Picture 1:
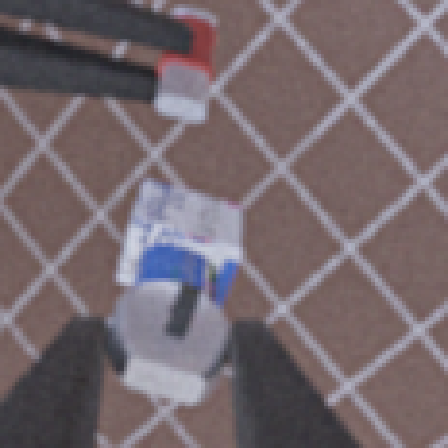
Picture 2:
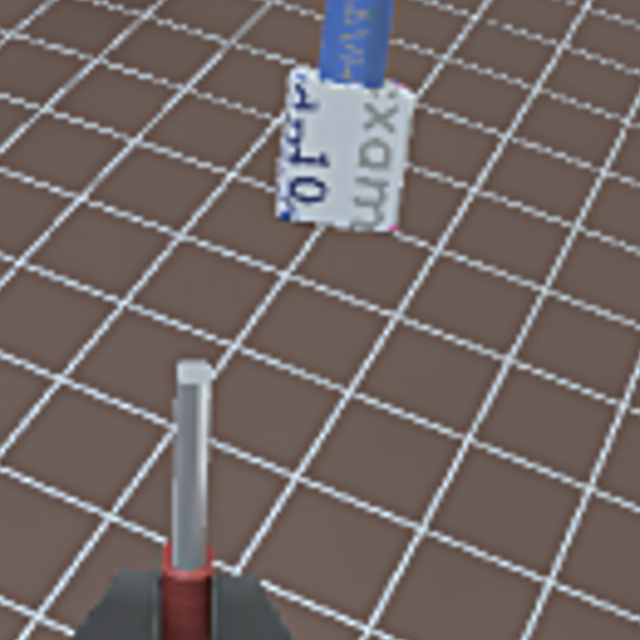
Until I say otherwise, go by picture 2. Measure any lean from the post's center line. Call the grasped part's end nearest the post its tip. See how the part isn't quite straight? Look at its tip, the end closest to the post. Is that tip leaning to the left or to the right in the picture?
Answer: Left
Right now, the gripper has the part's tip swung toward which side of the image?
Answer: Left
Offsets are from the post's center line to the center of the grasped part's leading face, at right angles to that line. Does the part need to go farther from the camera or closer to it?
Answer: Closer to the camera, by 6 mm.
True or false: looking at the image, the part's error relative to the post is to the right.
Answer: True
